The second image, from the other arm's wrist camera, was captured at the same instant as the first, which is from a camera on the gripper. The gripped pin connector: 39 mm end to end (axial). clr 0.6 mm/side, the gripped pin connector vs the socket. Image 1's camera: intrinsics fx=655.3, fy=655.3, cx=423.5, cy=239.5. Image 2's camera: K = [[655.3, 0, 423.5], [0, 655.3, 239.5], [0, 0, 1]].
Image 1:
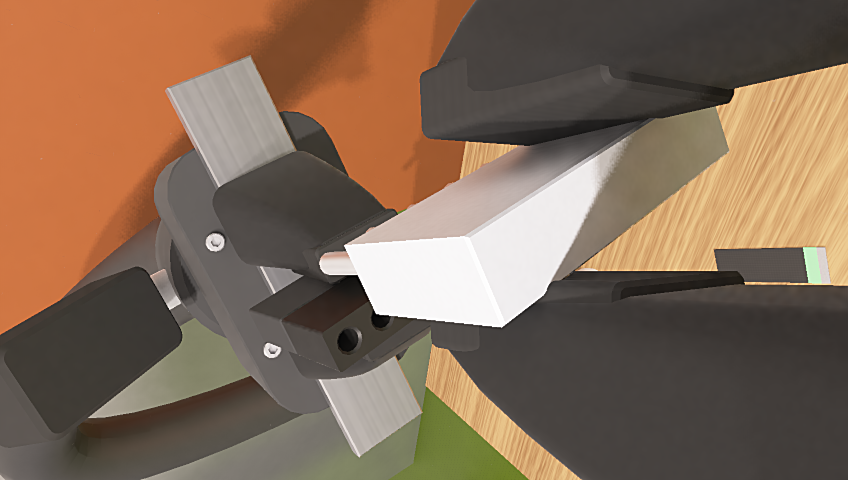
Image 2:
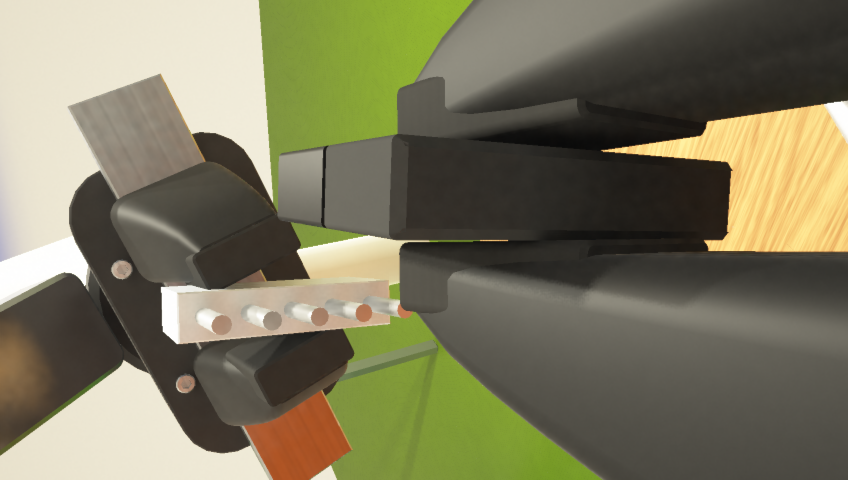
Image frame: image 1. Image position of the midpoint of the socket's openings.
(413, 295)
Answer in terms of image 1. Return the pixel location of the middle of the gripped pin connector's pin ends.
(414, 214)
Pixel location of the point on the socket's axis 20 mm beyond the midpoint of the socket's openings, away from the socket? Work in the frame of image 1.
(482, 307)
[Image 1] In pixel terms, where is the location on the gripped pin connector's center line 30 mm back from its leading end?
(558, 195)
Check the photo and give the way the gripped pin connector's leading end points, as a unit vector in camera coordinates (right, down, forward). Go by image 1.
[-0.56, 0.04, 0.83]
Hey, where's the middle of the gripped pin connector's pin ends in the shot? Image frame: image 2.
(319, 316)
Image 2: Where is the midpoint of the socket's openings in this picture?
(420, 192)
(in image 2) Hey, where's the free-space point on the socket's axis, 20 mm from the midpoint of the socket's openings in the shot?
(366, 191)
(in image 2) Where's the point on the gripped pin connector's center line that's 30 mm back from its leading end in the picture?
(272, 304)
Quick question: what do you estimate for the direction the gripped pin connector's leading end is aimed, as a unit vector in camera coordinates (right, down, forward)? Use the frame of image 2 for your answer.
[0.47, -0.02, -0.88]
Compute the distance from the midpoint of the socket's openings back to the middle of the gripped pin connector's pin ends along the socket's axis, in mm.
22.0 mm
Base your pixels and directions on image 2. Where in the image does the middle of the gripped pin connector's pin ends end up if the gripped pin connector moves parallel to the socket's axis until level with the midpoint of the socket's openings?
(371, 344)
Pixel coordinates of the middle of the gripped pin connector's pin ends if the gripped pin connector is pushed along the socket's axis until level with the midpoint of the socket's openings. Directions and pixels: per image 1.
(342, 213)
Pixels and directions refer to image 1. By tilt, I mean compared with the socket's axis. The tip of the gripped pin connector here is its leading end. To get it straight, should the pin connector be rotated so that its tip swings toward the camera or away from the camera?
Toward the camera
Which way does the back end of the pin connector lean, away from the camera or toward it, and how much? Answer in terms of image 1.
Toward the camera, 3.2 degrees.
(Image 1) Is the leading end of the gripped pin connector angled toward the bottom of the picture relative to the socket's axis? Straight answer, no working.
Yes
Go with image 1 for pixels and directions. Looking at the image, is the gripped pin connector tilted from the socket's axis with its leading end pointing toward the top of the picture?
No
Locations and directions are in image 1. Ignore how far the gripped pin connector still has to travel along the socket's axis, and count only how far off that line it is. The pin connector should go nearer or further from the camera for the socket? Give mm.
Further, 17.6 mm.
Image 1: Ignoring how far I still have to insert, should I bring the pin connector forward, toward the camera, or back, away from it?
I should bring it back.
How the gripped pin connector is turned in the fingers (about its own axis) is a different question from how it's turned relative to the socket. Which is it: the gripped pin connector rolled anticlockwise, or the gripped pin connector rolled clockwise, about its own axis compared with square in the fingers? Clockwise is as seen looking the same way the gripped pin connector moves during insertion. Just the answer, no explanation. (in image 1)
Anticlockwise
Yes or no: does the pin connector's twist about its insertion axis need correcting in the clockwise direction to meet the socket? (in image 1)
No
